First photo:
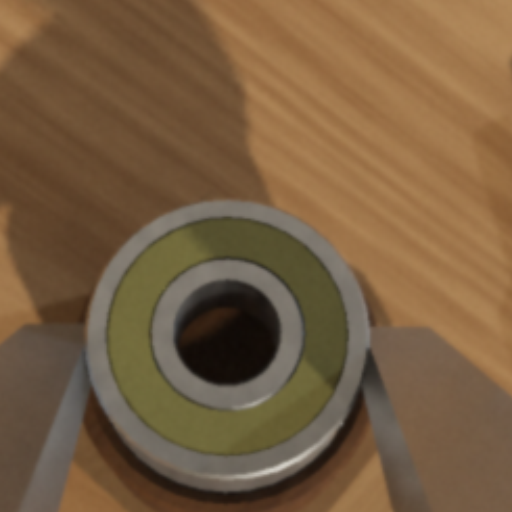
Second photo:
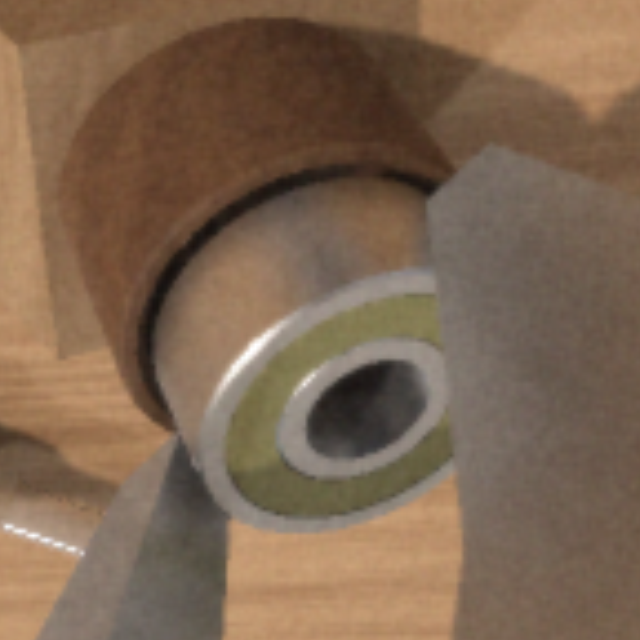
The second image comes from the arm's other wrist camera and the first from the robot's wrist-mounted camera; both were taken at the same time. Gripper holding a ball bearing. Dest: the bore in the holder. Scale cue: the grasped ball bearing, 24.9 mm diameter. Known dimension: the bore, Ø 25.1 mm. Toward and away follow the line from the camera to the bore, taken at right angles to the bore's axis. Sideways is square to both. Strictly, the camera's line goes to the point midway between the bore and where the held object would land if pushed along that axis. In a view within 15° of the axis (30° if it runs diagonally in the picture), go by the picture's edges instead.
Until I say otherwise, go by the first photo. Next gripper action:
It's lined up and straight, so push it straight in.
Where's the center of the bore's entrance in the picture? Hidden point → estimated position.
[226, 357]
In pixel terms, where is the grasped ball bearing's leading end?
[226, 356]
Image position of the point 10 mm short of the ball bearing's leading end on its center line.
[227, 332]
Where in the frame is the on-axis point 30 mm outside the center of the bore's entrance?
[227, 274]
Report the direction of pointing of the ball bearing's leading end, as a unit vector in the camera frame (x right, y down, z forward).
[0.00, 0.38, 0.93]
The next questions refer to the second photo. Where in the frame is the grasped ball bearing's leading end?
[313, 311]
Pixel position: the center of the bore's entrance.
[310, 307]
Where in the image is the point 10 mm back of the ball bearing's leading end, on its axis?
[366, 407]
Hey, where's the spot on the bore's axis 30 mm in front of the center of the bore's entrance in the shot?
[493, 637]
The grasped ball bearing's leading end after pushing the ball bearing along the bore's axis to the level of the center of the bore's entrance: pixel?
[310, 307]
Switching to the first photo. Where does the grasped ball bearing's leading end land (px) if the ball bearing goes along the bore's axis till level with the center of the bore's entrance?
[226, 357]
